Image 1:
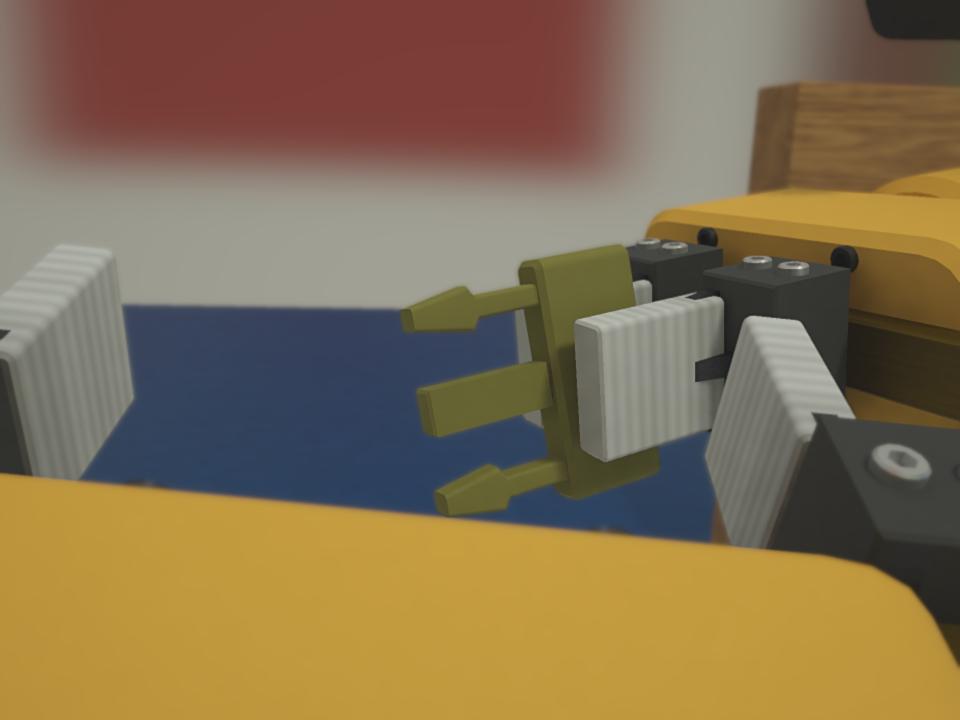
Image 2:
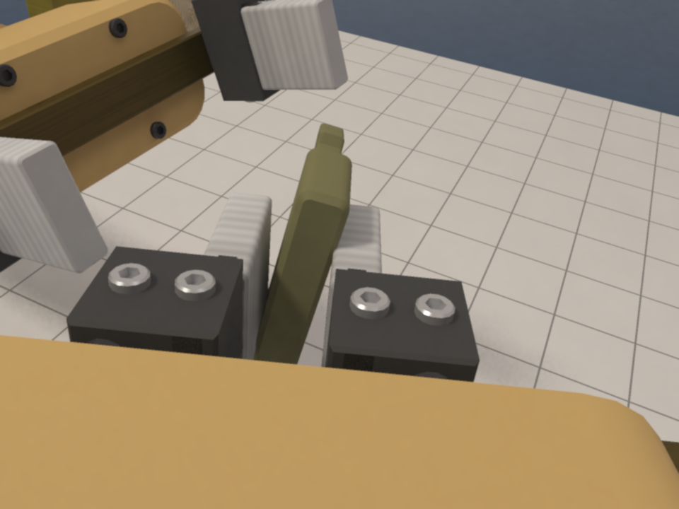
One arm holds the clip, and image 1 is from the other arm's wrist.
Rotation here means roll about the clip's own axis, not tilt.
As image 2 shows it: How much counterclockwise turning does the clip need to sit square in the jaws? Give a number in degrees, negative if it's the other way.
11
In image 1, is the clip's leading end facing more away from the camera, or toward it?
toward
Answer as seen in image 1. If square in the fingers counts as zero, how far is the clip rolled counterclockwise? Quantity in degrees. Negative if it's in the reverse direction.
11
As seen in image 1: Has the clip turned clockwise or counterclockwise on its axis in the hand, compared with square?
counterclockwise
